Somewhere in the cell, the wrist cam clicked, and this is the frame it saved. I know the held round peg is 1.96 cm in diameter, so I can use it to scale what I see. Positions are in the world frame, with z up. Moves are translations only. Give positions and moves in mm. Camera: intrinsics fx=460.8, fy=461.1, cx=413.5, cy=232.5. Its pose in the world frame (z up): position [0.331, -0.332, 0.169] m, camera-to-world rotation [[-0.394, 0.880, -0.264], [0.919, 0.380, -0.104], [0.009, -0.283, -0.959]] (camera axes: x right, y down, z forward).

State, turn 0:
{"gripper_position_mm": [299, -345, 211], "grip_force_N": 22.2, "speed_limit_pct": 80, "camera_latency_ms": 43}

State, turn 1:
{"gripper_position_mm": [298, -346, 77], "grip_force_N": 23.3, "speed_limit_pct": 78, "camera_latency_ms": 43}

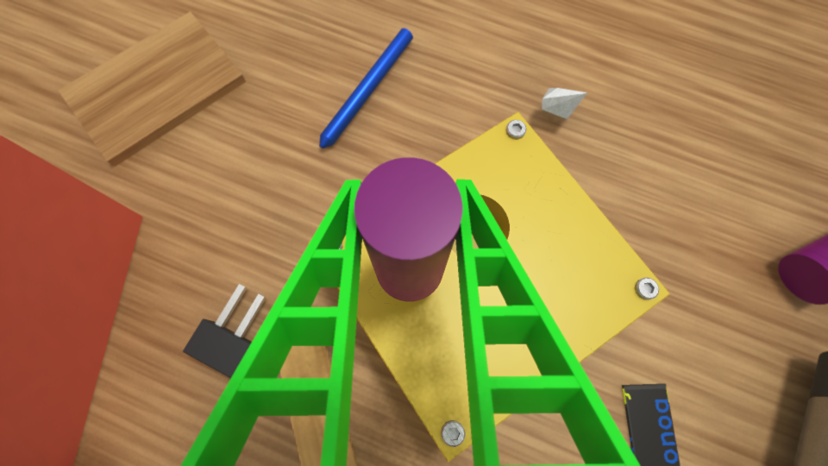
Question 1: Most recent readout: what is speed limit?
78%

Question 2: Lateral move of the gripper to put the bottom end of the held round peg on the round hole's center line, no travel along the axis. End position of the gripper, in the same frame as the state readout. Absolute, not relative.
[275, -333, 77]

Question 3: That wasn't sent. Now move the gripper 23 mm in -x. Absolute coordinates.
[275, -346, 77]
